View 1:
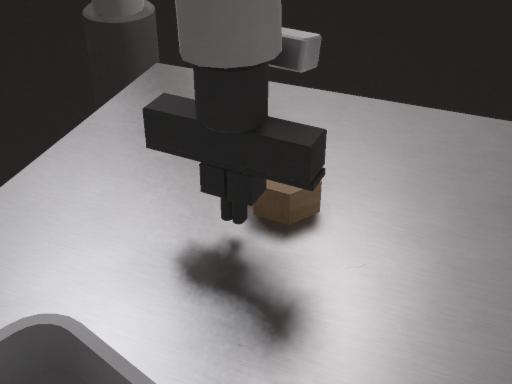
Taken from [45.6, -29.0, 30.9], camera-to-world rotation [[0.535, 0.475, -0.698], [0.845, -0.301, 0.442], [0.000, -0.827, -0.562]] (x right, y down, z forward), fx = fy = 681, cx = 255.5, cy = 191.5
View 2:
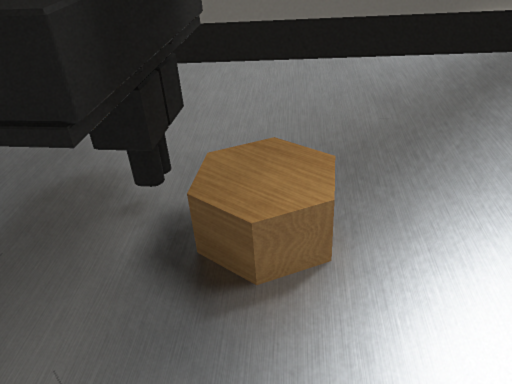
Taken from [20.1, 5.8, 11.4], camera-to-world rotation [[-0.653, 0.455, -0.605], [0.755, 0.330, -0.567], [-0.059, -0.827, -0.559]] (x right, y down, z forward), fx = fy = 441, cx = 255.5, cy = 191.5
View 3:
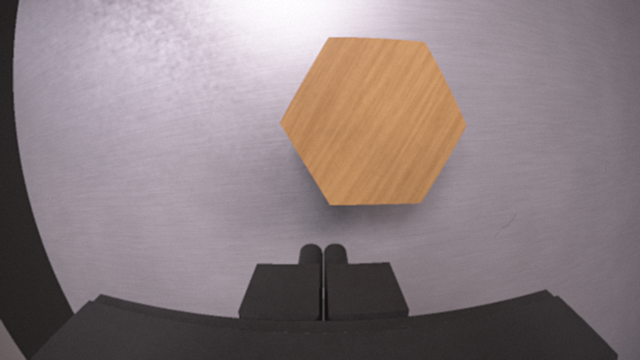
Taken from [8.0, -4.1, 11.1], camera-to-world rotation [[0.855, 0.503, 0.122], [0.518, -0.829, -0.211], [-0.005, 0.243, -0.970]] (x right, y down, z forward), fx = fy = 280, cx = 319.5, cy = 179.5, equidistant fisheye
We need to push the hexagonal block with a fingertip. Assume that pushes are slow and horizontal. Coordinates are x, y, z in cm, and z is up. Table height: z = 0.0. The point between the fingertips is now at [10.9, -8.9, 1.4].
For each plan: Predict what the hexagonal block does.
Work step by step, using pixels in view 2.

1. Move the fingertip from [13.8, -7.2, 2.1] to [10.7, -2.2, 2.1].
Center of mass: [266, 204]
Path: [115, 208] to [273, 215]
Looking along the push, its line passes 1.7 cm right of the center of mass.
Pushing on the right turns it counterclockwise.
Answer: It slides, and turns counterclockwise by about 30° (seen from above).
